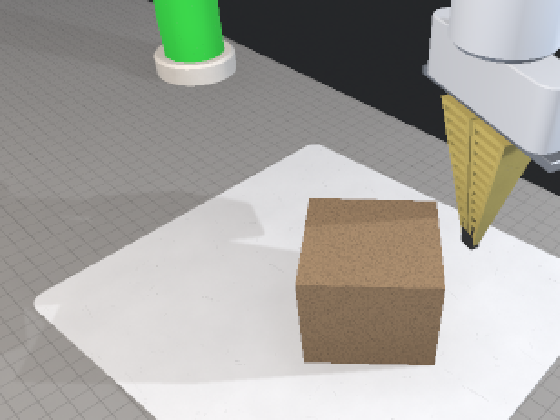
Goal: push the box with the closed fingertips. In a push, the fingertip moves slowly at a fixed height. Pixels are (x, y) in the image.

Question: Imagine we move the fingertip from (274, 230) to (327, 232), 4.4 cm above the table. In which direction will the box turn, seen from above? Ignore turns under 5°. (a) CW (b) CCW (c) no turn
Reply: a

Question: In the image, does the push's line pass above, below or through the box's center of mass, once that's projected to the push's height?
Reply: Above it

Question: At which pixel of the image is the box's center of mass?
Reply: (371, 280)

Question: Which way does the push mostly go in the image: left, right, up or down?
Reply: right
